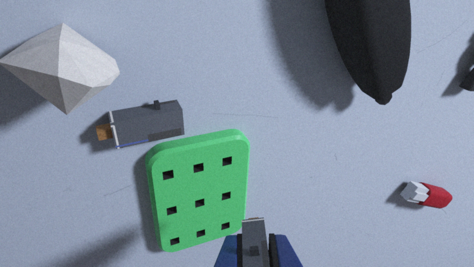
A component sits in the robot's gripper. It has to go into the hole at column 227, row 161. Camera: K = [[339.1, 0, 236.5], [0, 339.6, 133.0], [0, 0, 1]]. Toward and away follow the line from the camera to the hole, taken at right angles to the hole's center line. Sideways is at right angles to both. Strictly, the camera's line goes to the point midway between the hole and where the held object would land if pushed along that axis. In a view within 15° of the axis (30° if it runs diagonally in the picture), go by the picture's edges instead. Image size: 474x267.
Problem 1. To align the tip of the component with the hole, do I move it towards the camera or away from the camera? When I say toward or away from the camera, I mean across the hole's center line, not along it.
towards

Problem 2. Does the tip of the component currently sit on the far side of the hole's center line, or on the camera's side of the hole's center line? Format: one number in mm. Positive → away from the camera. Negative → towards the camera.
+6

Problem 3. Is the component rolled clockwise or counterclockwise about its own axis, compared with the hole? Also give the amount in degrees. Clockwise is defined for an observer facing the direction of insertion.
Hard to tell from this view: probably between 13° clockwise and 24° counterclockwise. I'd look again from closer, or from another side.

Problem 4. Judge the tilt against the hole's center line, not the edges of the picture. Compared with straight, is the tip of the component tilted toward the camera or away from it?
The tip is tilted 18° away from the camera.

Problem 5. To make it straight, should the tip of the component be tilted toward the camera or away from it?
The tip should be tilted 18° toward the camera.

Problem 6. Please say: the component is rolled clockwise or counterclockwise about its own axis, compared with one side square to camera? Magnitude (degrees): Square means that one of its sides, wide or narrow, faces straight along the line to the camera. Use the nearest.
Hard to tell from this view: somewhere between 20° clockwise and 16° counterclockwise. A closer look or another angle would help.

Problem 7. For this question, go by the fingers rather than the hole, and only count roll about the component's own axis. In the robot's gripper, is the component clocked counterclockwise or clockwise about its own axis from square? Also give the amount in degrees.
Unclear from this view: probably between 3° clockwise and 33° counterclockwise. A closer look or another angle would help.

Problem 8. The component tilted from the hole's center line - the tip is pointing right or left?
right

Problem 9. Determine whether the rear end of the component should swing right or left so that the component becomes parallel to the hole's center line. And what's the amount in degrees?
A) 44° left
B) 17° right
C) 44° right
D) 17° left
B
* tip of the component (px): (253, 221)
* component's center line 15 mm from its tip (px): (256, 251)
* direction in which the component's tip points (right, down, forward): [0.00, -0.43, 0.90]
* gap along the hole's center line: 29 mm
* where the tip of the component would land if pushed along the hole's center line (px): (225, 173)
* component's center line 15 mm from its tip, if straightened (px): (272, 253)
